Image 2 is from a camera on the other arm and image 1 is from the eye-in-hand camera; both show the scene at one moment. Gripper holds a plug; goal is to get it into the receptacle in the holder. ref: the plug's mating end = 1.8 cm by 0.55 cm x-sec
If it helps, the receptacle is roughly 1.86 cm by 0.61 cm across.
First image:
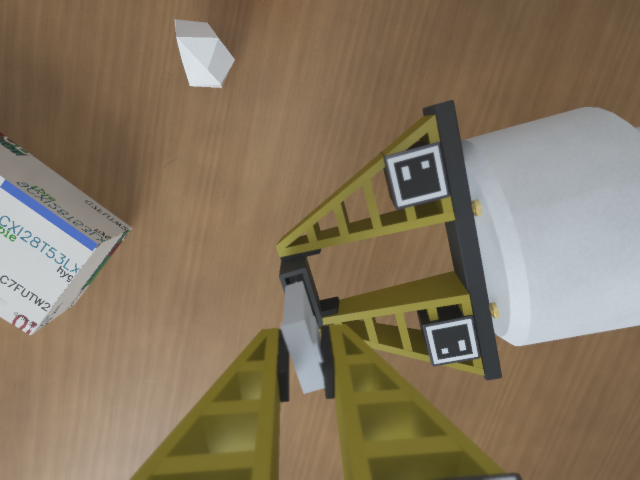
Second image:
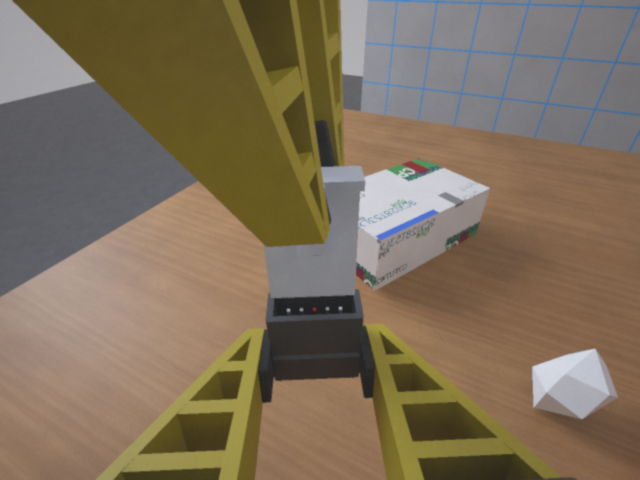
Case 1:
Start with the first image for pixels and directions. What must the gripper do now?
It's lined up and straight, so push it straight in.
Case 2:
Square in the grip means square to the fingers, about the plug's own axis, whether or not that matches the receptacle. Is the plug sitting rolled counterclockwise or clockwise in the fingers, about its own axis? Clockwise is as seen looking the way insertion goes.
Counterclockwise
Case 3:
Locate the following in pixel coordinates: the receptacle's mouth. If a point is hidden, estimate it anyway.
(301, 301)
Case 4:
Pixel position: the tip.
(302, 308)
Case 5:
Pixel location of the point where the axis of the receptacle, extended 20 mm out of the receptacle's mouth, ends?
(302, 331)
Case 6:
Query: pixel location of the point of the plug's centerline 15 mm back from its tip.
(303, 332)
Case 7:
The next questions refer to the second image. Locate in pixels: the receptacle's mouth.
(314, 304)
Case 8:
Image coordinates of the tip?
(312, 288)
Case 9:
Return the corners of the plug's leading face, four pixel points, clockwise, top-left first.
(272, 281), (351, 278), (354, 295), (270, 299)
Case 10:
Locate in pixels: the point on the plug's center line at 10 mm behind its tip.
(311, 253)
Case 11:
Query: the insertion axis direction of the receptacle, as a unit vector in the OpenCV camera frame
[0.02, 0.81, 0.59]
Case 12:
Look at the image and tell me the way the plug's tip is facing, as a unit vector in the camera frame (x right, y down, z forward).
[0.02, 0.81, 0.59]
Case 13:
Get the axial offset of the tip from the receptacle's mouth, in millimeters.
5.1
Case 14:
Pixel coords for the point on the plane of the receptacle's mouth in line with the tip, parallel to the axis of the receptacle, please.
(313, 304)
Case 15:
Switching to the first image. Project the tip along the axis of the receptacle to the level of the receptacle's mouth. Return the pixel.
(301, 301)
